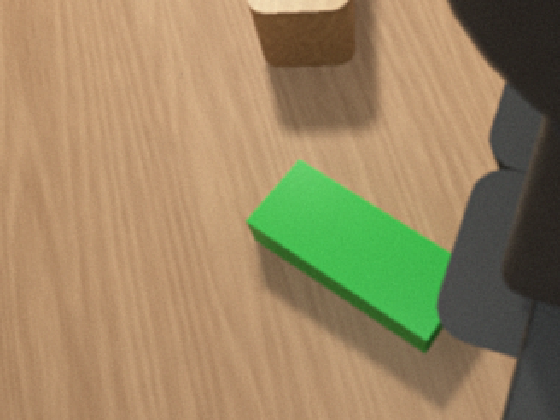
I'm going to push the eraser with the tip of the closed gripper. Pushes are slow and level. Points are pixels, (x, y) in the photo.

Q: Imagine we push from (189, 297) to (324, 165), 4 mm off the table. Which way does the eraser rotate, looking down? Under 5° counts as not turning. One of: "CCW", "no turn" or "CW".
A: CW
